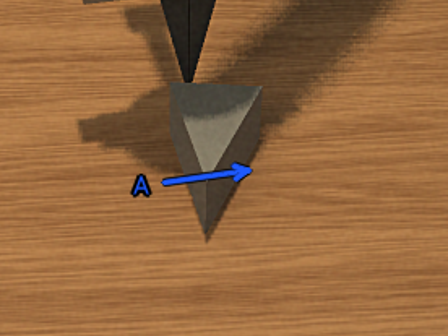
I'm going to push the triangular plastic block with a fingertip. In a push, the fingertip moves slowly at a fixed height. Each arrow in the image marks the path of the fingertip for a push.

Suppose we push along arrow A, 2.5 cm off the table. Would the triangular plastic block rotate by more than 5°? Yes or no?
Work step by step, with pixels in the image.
The push goes from (164, 182) to (247, 170).
In the image, it goes mostly right.
The center of mass is at (212, 140). Projected to the push's height, it's at (212, 131).
The push's line passes below the center of mass.
Pushing right, below the center of mass, turns it counterclockwise.
Answer: Yes
